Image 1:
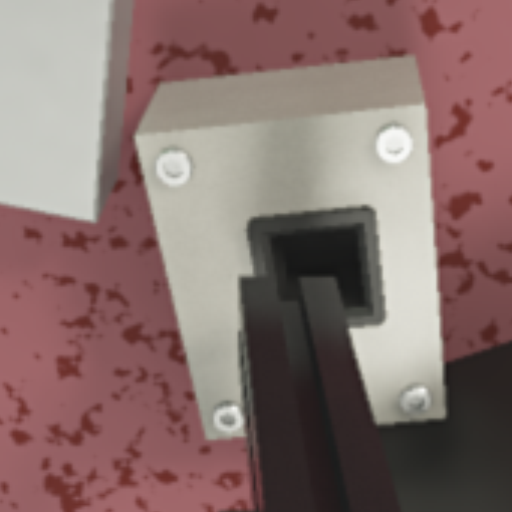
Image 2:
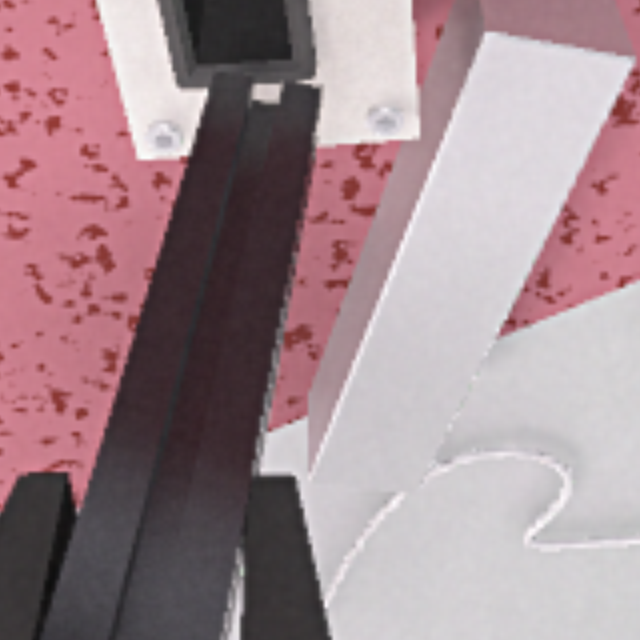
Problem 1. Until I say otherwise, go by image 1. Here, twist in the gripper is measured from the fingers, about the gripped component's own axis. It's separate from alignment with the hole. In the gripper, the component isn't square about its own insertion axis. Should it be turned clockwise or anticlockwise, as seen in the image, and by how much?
anticlockwise, 4°

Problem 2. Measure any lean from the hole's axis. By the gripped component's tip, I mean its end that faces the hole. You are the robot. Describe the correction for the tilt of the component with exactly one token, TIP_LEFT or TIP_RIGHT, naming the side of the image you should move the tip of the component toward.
TIP_RIGHT

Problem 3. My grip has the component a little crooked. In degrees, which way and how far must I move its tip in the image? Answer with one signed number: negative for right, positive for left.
-7°

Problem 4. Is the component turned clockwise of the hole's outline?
Yes.

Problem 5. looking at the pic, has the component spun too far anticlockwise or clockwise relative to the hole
clockwise

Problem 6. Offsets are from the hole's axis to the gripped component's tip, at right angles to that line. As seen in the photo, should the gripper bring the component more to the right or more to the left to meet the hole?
It should bring it more to the right.

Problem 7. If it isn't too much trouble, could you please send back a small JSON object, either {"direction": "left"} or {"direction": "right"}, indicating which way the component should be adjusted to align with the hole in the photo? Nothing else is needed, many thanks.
{"direction": "right"}

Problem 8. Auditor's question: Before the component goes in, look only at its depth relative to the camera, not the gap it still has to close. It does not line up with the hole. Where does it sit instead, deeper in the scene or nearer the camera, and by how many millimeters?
Nearer the camera, 1.2 mm

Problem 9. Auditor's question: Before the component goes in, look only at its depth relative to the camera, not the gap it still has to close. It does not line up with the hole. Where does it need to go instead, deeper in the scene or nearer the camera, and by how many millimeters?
Deeper in the scene, 1.2 mm

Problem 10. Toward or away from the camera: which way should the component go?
Away from the camera

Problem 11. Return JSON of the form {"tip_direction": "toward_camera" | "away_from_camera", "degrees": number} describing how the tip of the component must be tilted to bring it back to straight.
{"tip_direction": "toward_camera", "degrees": 2}

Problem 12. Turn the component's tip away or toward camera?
toward

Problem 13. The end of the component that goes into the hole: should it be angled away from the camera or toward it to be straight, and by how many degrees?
Toward the camera, 2°
